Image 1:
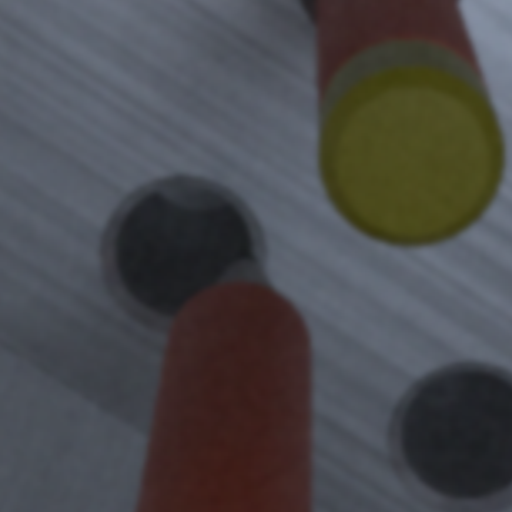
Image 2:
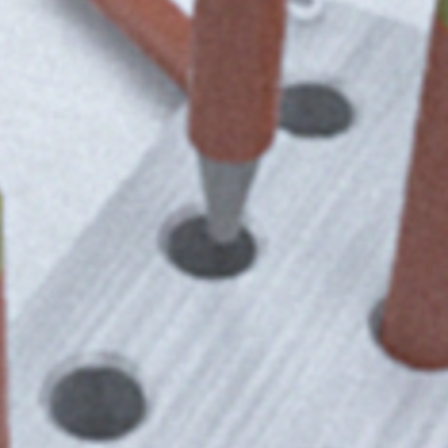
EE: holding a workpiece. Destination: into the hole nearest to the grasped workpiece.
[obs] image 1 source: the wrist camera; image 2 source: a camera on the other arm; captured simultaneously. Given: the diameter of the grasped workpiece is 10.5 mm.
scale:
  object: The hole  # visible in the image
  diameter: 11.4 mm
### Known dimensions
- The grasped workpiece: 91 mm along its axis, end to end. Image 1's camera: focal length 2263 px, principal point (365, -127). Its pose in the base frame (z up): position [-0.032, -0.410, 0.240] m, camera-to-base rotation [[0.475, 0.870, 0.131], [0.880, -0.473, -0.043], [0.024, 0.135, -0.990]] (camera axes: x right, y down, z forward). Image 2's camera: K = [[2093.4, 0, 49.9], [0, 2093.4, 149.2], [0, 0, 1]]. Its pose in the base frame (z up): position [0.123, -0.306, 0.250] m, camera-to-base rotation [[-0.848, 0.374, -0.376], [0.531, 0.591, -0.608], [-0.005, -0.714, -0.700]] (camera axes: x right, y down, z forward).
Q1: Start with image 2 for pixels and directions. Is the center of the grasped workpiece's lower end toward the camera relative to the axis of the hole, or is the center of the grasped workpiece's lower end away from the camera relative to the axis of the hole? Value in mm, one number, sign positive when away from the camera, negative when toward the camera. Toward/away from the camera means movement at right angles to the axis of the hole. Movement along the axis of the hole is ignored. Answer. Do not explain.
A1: -5.2
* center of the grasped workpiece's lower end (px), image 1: (247, 256)
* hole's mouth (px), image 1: (183, 255)
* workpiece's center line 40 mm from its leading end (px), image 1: (230, 445)
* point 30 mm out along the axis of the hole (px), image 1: (159, 387)
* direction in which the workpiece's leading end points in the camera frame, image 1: [-0.02, -0.14, 0.99]
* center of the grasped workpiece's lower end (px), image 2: (220, 264)
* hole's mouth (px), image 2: (212, 240)
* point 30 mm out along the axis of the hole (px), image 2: (225, 60)
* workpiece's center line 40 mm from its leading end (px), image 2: (239, 15)
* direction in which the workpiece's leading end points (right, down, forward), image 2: [0.01, 0.71, 0.70]
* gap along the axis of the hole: 1.3 mm
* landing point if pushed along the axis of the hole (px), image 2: (220, 272)
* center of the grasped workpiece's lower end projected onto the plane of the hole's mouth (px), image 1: (248, 251)
